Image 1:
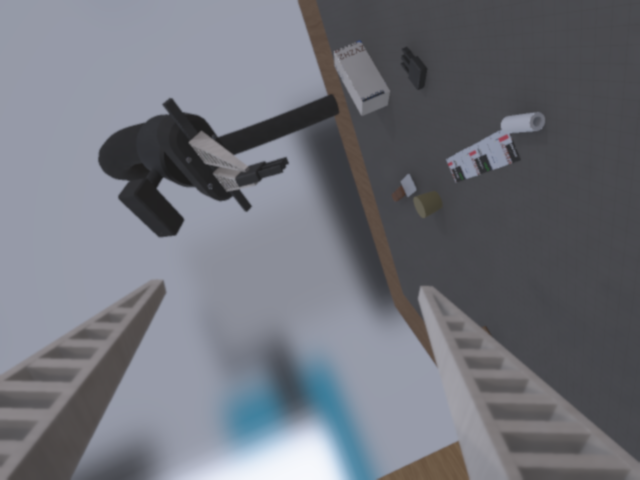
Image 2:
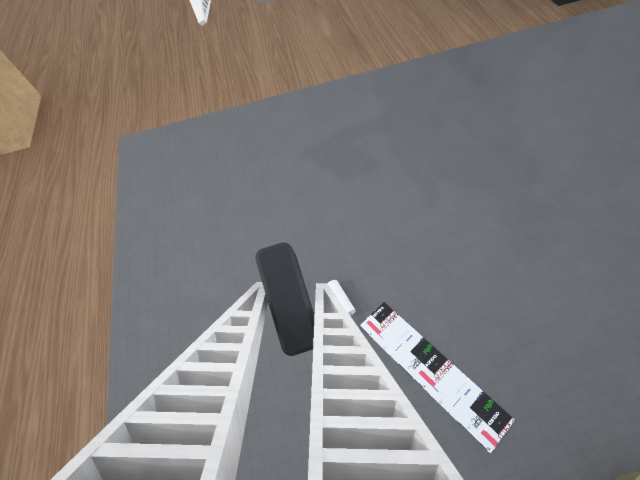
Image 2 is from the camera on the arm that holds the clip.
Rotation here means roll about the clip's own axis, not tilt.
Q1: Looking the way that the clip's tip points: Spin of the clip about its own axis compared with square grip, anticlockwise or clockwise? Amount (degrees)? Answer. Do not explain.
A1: 18.9° anticlockwise
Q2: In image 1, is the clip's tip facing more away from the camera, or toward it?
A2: Toward
